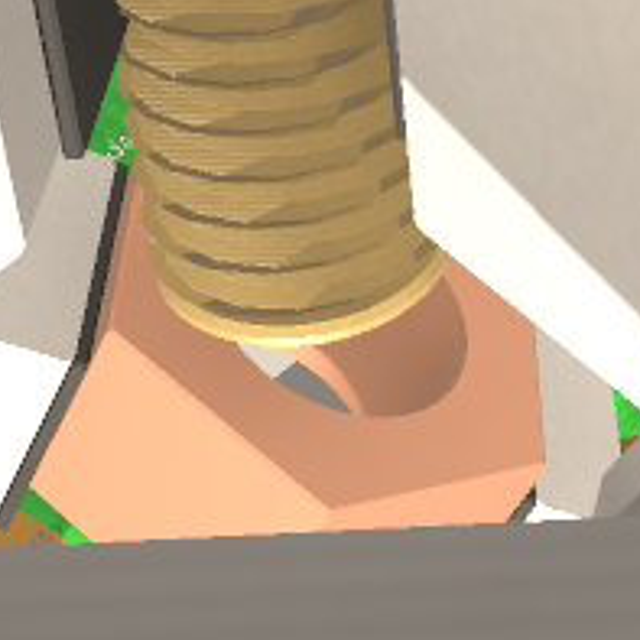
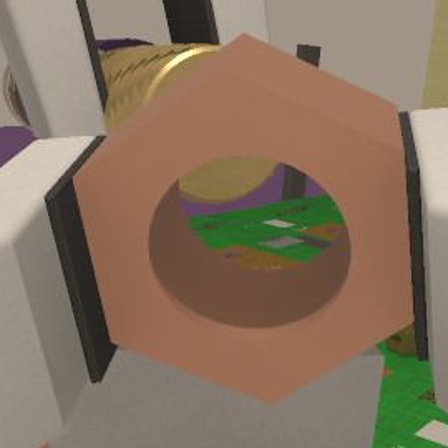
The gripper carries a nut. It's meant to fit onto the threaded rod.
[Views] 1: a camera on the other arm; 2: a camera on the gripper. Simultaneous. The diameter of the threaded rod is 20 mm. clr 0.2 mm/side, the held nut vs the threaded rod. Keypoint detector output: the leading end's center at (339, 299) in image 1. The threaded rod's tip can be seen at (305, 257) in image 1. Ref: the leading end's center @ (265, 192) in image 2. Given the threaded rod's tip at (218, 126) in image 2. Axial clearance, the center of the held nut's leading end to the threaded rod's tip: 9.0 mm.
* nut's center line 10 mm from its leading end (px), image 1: (286, 386)
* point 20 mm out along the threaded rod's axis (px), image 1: (334, 490)
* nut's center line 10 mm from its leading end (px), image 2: (256, 225)
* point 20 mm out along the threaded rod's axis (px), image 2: (283, 141)
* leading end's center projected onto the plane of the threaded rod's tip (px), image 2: (238, 182)
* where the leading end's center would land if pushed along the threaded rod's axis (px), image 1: (327, 193)
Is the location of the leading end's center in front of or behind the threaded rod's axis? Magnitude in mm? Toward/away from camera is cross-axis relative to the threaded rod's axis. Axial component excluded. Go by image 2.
4 mm behind
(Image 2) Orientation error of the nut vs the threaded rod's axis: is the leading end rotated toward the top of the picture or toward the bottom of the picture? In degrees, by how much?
20° up
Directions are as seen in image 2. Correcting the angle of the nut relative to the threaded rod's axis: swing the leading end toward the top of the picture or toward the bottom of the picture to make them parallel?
down
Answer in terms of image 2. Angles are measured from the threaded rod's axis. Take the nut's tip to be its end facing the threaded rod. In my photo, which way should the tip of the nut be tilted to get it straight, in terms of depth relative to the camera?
Toward the camera
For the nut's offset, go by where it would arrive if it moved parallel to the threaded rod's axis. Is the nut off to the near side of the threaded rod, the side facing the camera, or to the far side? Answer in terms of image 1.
far
